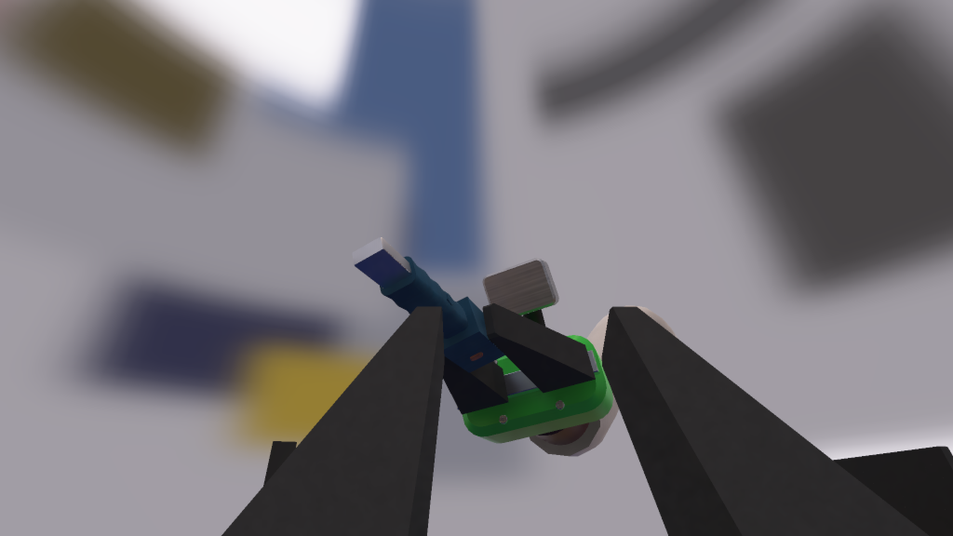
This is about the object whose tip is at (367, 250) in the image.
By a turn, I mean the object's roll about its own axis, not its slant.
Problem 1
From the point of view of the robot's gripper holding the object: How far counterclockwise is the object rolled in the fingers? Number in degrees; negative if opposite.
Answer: -10
